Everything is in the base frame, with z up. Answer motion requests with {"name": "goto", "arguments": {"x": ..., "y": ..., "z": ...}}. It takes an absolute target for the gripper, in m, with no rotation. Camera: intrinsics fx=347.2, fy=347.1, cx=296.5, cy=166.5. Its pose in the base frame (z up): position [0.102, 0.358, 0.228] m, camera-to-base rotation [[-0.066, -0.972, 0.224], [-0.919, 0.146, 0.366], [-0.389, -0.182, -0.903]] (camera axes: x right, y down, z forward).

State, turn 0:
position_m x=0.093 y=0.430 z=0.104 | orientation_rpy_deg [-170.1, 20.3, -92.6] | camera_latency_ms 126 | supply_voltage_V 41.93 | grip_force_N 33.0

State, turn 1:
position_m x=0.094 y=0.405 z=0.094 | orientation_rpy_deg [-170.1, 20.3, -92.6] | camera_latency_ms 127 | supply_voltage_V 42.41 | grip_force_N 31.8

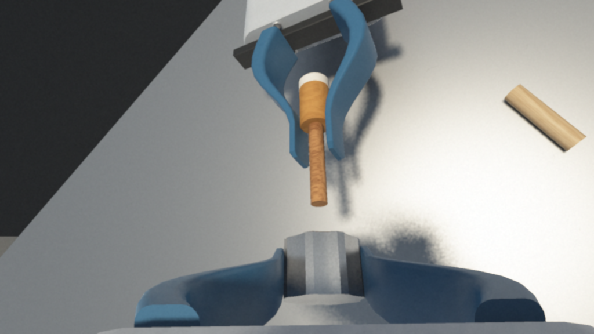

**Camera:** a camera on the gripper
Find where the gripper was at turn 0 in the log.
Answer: x=0.093 y=0.430 z=0.104

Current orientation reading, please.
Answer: [-170.1, 20.3, -92.6]

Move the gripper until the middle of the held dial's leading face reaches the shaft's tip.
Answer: {"name": "goto", "arguments": {"x": 0.110, "y": 0.406, "z": 0.090}}

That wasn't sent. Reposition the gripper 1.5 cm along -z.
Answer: {"name": "goto", "arguments": {"x": 0.094, "y": 0.405, "z": 0.079}}
